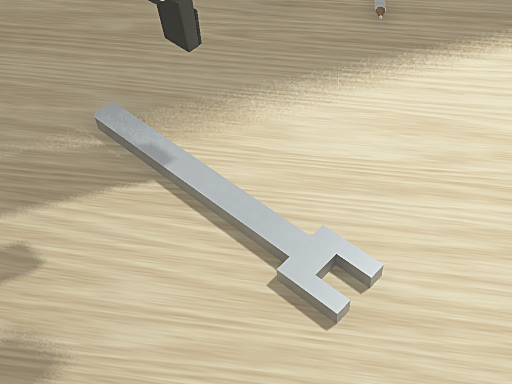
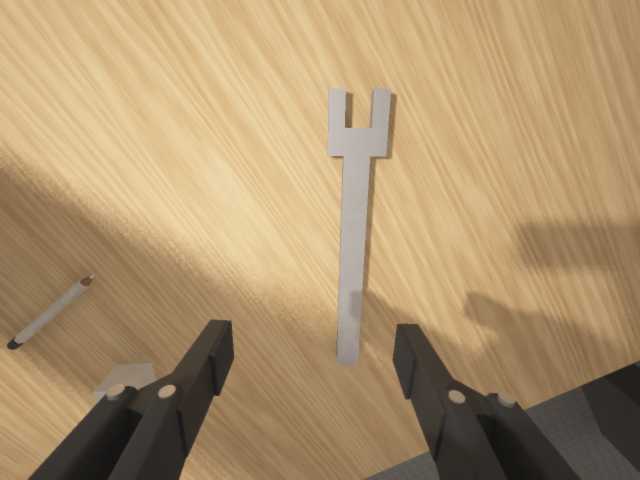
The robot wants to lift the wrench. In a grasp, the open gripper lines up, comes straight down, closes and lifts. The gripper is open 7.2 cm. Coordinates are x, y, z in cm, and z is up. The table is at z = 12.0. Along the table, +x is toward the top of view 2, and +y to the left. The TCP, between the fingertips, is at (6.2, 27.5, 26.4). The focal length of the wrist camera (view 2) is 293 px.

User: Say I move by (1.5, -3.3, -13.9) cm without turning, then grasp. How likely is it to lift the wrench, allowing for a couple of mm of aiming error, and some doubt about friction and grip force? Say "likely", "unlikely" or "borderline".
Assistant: likely
